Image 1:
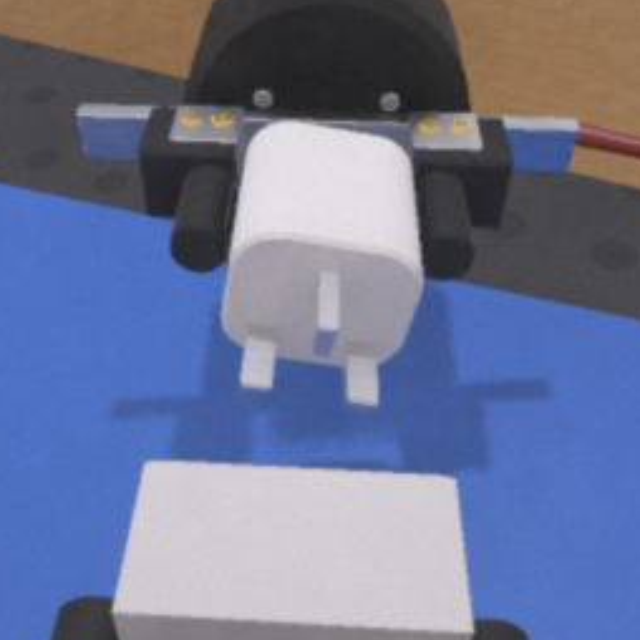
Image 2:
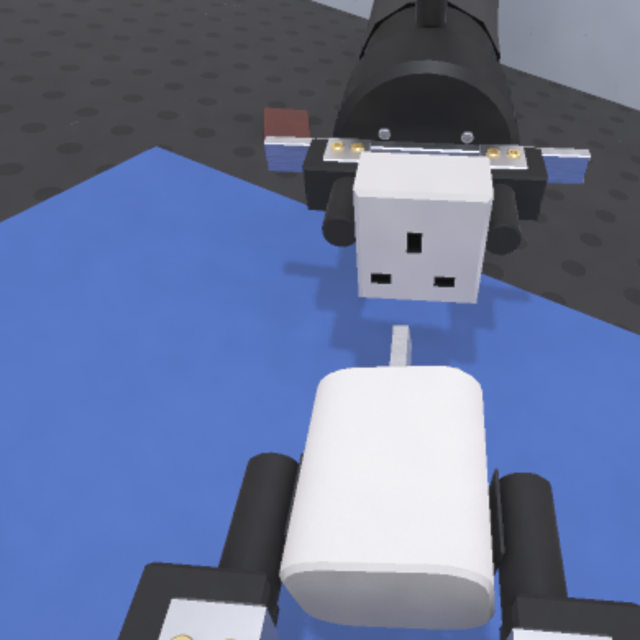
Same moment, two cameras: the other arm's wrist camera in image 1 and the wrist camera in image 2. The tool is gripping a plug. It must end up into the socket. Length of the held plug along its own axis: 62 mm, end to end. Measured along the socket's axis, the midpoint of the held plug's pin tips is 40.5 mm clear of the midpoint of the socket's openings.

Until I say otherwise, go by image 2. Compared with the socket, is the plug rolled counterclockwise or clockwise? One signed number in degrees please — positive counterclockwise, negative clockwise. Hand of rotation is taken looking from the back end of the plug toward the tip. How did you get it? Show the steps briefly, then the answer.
Across its tip, its midline runs from (356, 353) to (456, 349)
Matched to the socket, that would run from (355, 348) to (456, 354)
So it's rolled about 8° counterclockwise
So: 8
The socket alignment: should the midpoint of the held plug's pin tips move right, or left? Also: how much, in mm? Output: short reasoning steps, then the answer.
Tip at (406, 351), socket at (413, 260)
Gap along the axis ≈ 40.5 mm
Pushed straight in, it lands at (412, 255)
Its miss has a component of 1.3 px left
Scale that way ≈ 2.97 px/mm
Offset = 1.3 / 2.97 = 0.4 mm
So: right, 0.4 mm
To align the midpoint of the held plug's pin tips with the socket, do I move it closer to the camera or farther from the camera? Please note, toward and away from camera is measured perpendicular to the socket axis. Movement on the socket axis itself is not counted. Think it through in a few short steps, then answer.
Image 2: tip at (406, 351), socket at (413, 260)
Image 1: tip at (316, 369), socket at (307, 562)
Let g be the gap along the axis, d the offset away from image 2's camera, and s the offset to the right in image 2
s ≈ -0.5 mm
In image 2 it looks 25.7 mm out along the axis: 0.67 g + 0.74 d = 25.7
In image 1 it looks 36.1 mm out along the axis: 0.87 g - 0.5 d = 36.1
Solving: g = 40.4 mm, d = -1.9 mm
So: farther
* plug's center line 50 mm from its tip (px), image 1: (322, 216)
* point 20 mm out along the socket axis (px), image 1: (311, 461)
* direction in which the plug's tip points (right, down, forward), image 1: [-0.05, 0.67, -0.74]
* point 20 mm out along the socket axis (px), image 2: (410, 303)
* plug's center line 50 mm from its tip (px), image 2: (393, 538)
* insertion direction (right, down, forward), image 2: [0.07, -0.67, 0.74]
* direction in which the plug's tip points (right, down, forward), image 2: [0.07, -0.67, 0.74]
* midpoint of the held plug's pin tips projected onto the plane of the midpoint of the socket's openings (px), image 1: (310, 556)
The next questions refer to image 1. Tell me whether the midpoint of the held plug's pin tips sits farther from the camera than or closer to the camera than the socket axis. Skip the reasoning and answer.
closer
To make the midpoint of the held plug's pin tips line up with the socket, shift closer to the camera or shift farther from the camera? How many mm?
farther, 2.0 mm
